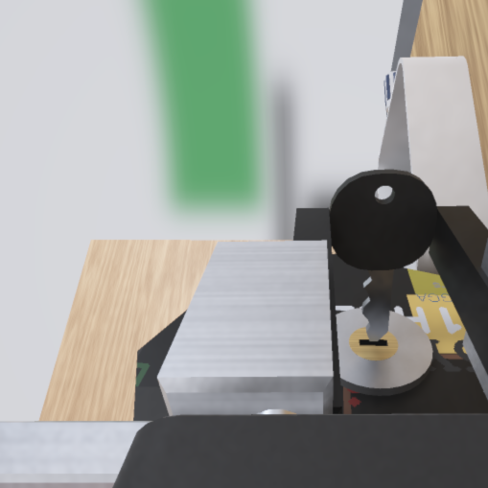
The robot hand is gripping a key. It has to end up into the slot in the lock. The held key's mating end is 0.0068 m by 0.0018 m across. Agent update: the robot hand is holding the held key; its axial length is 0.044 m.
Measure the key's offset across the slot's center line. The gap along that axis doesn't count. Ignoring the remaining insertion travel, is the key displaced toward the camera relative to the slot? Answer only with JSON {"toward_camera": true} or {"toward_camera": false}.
{"toward_camera": true}

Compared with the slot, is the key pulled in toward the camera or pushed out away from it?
Pulled in

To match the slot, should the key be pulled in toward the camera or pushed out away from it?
Pushed out
